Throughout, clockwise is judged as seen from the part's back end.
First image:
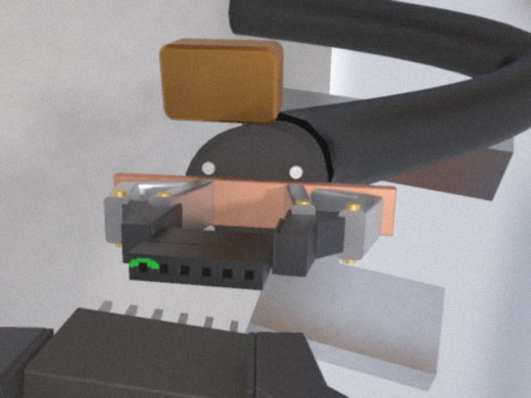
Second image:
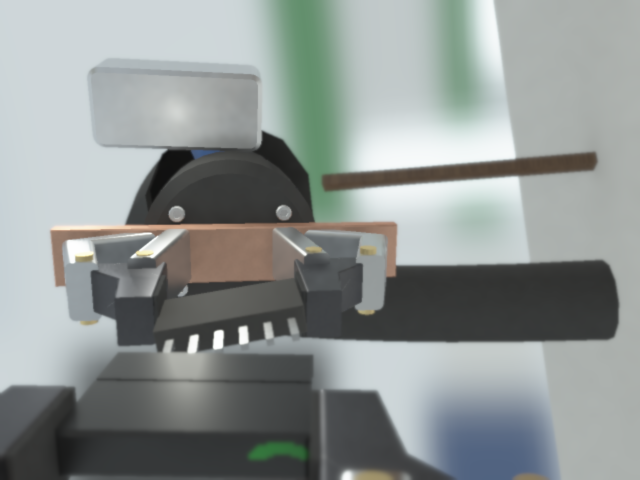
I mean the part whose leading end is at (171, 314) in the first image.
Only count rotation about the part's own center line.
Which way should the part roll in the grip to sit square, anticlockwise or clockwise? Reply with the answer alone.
anticlockwise
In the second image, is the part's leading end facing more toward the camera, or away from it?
toward
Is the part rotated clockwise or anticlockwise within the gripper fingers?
clockwise
